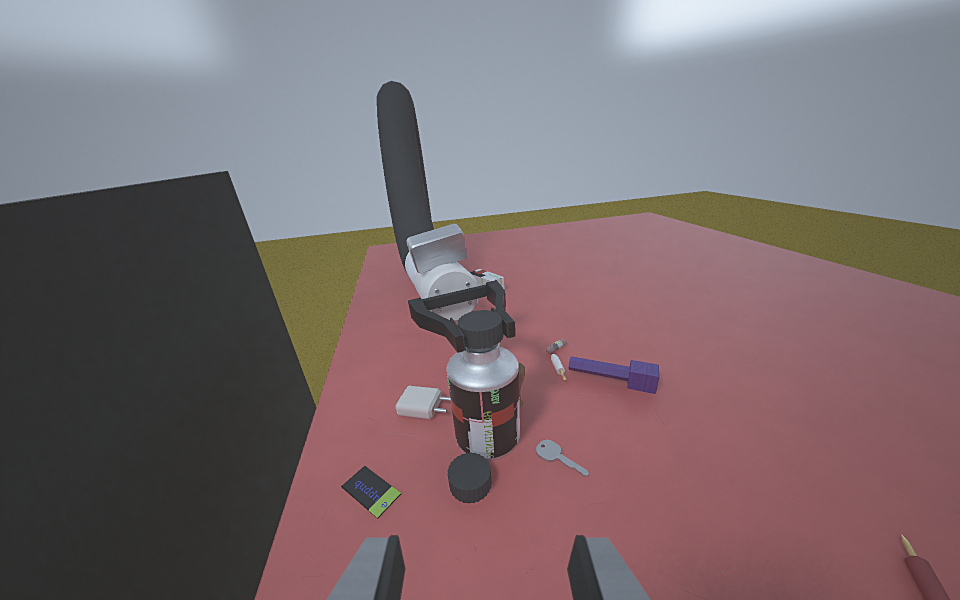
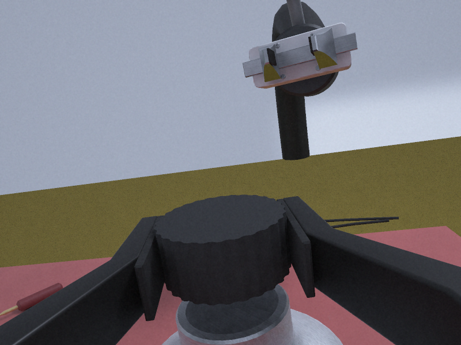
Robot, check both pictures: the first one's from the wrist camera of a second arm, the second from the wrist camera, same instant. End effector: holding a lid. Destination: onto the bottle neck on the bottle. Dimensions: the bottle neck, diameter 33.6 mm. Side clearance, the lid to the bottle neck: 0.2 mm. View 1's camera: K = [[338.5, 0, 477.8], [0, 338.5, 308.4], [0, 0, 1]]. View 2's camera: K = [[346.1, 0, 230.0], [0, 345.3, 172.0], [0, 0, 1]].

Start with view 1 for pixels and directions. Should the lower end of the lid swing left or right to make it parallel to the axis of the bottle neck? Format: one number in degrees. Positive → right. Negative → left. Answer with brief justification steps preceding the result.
Lower end at (481, 337)
10 mm back along its center line: (480, 327)
If it were straight, that would be at (480, 327)
The difference has a component of 0.3 px left
At about 1.16 px/mm, that's 0.3 / 1.16 = 0.3 mm
Its back end leans asin(0.3 / 10) = 2° that way, so its lower end points right
So: -2

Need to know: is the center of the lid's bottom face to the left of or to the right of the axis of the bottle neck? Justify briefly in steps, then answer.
Lower end at (481, 337), bottle neck at (480, 343)
Gap along the axis ≈ 9.1 mm
Pushed straight on, it lands at (482, 345)
Its miss has a component of 1.4 px right
Scale that way ≈ 1.12 px/mm
Offset = 1.4 / 1.12 = 1.2 mm
So: Right

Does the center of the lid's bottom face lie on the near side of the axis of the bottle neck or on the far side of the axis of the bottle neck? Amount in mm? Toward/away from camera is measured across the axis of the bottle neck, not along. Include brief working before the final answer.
View 1: lower end at (481, 337), bottle neck at (480, 343)
View 2: lower end at (227, 267), bottle neck at (231, 302)
Let g be the gap along the axis, d the offset away from view 1's camera, and s the offset to the right in view 1
s ≈ 1.2 mm
In view 1 it looks 5.2 mm out along the axis: 0.84 g + 0.54 d = 5.2
In view 2 it looks 10.2 mm out along the axis: 0.85 g - 0.5 d + 0.2 s = 10.2
Solving: g = 9.1 mm, d = -4.5 mm
So: 4.5 mm to the near side
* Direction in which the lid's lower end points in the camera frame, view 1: [0.09, 0.89, 0.44]
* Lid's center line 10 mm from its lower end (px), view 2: (223, 236)
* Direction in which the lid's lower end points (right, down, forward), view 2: [0.13, 0.97, 0.22]
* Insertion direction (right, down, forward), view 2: [0.15, 0.97, 0.20]
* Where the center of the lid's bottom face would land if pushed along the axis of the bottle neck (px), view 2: (232, 293)
